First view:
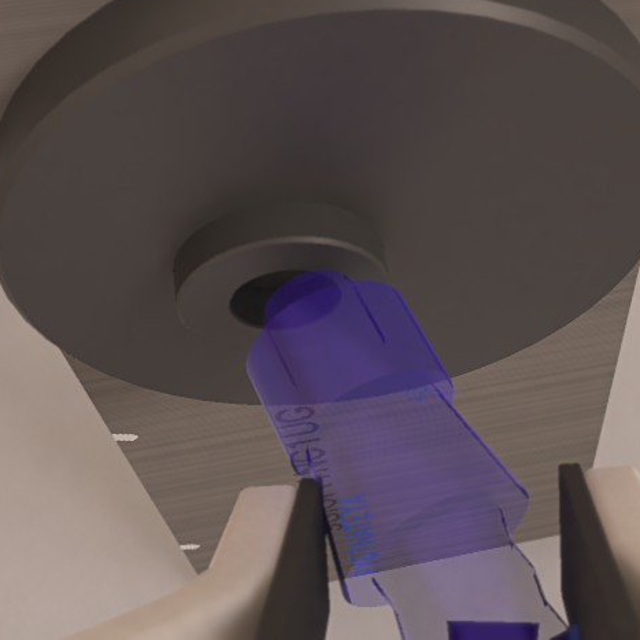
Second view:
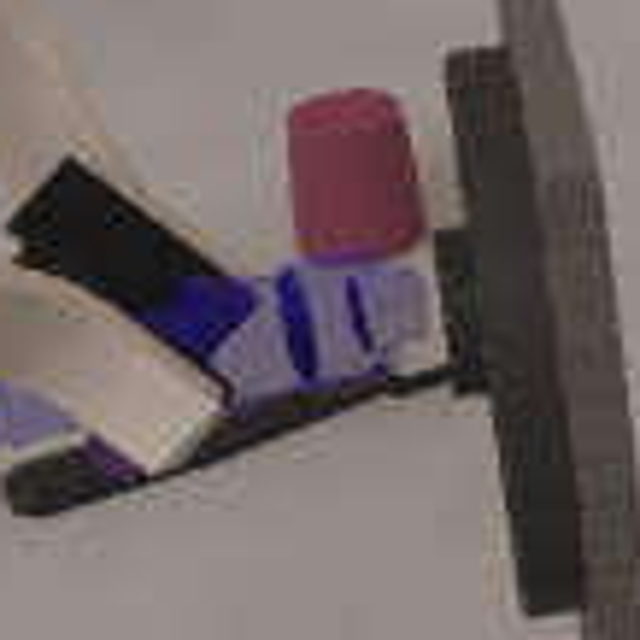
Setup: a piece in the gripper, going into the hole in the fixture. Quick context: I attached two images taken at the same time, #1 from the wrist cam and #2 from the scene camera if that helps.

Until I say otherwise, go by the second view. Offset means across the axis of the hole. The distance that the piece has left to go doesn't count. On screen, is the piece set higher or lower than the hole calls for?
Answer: higher

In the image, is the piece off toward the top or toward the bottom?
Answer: Top

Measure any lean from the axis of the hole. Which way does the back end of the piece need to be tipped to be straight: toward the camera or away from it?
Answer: The back end needs to be tipped away from the camera.

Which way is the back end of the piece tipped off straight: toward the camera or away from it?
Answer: The back end is tipped toward the camera.

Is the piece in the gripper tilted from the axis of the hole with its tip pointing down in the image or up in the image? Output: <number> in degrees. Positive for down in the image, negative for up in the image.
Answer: -4

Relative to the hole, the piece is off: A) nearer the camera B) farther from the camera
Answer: A

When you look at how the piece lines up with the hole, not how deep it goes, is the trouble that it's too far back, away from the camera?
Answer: No
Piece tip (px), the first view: (306, 299)
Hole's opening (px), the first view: (285, 301)
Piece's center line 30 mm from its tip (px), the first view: (437, 544)
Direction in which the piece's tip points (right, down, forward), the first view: [-0.49, -0.72, 0.49]
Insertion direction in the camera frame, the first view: [-0.22, -0.83, 0.52]
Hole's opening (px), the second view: (442, 314)
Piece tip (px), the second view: (420, 300)
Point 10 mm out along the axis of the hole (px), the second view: (365, 325)
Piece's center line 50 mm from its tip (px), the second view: (41, 386)
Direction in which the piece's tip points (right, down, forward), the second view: [0.92, -0.20, 0.34]
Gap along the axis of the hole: 2.5 mm
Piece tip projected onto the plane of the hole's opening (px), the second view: (439, 297)
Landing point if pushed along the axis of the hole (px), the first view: (303, 279)
